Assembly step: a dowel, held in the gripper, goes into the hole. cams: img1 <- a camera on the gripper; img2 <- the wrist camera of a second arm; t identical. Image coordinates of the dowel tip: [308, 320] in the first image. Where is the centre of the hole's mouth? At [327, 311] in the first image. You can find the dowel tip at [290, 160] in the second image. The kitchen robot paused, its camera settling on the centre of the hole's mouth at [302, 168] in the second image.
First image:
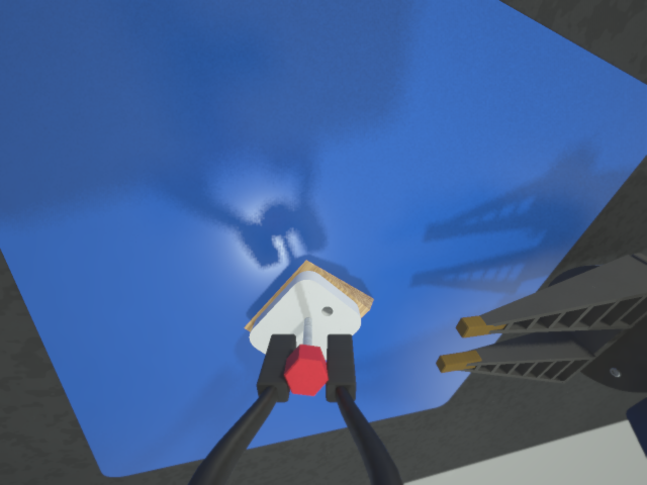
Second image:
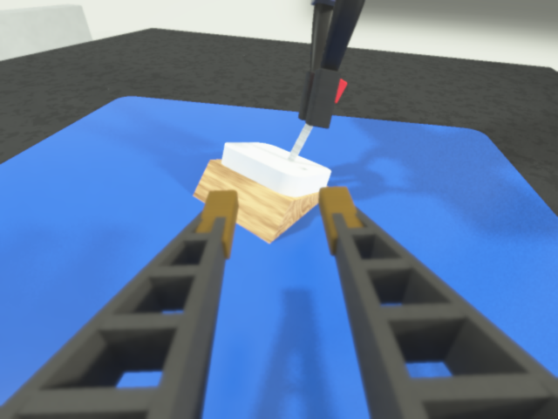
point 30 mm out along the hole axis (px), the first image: [327, 351]
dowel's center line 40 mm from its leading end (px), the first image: [306, 363]
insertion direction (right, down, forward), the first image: [-0.03, -0.34, 0.94]
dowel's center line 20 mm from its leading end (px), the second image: [307, 128]
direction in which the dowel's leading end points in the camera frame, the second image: [-0.45, 0.81, 0.39]
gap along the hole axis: 1 mm
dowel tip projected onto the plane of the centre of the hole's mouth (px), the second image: [290, 161]
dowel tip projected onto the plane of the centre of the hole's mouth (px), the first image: [308, 320]
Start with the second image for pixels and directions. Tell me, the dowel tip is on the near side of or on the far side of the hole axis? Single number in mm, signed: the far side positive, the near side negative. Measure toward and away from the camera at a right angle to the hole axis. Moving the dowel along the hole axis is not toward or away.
9
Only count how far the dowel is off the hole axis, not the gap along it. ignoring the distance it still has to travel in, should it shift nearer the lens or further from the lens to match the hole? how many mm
nearer the lens, 9 mm
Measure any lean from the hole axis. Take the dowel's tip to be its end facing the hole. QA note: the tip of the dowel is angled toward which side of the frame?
Left
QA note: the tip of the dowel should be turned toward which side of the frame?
Right
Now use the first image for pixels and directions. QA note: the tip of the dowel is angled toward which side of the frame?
Left
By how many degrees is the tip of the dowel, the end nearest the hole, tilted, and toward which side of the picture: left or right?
2.6° to the left
